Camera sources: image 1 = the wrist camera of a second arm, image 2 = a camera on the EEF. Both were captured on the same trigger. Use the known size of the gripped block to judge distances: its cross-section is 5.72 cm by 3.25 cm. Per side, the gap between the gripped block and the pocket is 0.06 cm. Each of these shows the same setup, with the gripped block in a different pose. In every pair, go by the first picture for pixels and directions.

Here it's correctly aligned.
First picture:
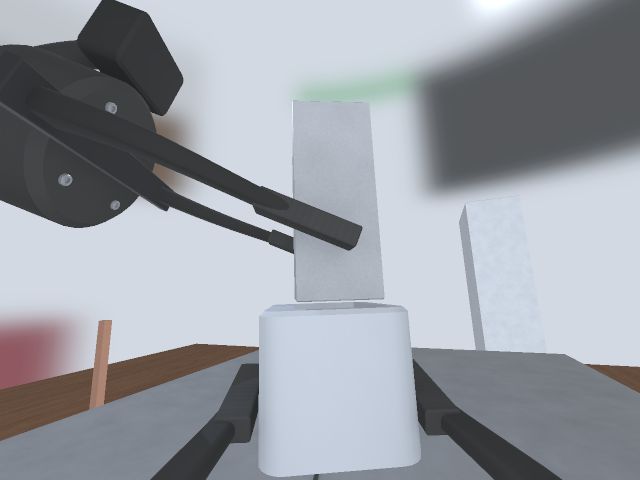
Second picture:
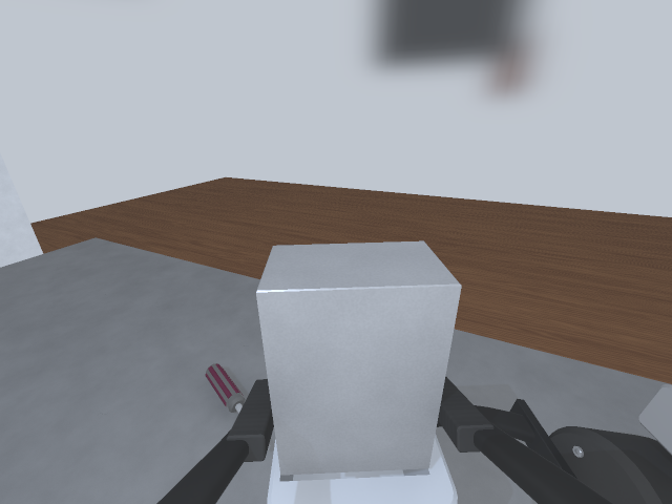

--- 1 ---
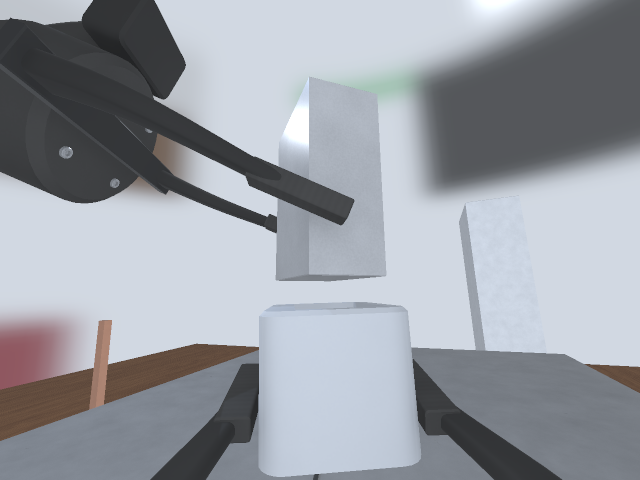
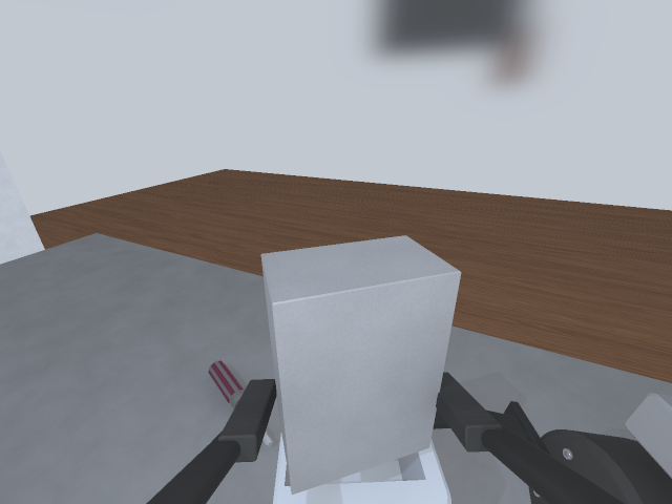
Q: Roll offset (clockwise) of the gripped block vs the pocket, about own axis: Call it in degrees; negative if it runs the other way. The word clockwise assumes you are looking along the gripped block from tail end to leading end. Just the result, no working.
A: -15.0
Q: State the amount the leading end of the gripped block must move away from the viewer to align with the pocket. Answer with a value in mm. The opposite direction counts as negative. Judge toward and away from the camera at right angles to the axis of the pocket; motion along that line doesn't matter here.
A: -0.6
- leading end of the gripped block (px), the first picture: (322, 278)
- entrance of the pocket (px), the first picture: (330, 304)
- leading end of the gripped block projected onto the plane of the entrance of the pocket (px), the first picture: (323, 305)

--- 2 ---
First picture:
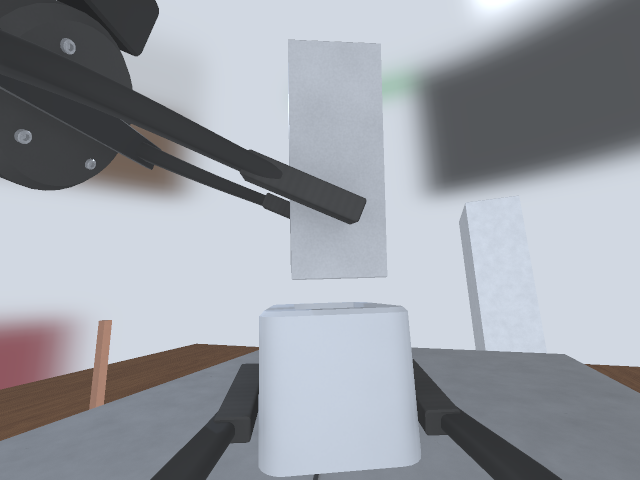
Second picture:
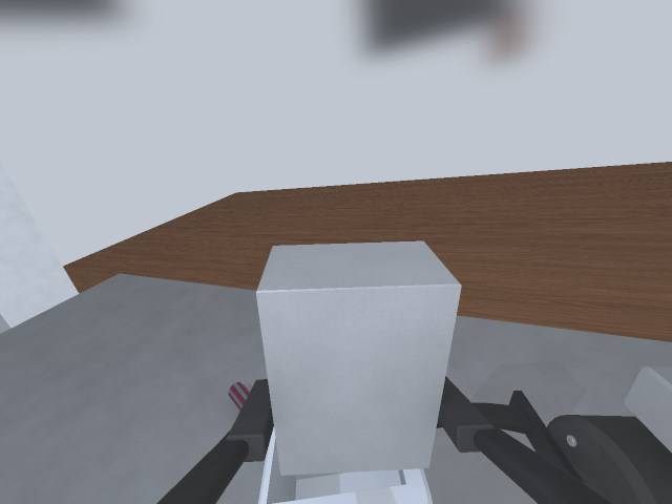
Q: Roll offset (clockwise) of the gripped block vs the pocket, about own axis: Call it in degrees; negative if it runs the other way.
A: -0.2
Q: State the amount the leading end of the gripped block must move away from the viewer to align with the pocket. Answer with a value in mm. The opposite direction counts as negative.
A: 10.3
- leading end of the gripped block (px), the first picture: (328, 271)
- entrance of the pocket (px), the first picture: (330, 304)
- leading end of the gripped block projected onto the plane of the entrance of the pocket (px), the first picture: (330, 305)

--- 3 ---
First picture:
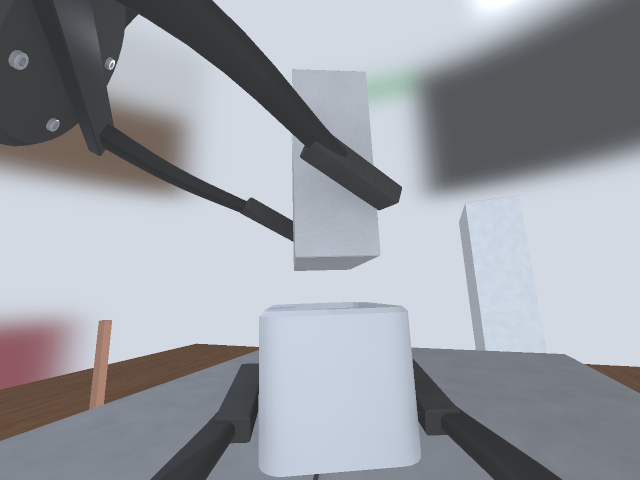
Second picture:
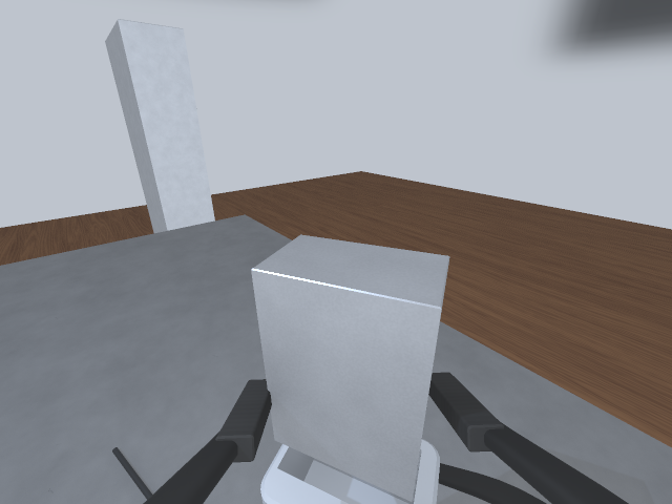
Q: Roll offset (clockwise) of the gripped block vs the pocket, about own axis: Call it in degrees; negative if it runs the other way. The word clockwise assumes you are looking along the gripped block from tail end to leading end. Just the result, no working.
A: 0.0
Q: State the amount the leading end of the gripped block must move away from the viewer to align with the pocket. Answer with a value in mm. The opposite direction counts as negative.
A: -0.3
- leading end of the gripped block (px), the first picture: (328, 264)
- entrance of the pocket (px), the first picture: (330, 304)
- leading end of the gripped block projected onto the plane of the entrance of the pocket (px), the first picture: (330, 304)
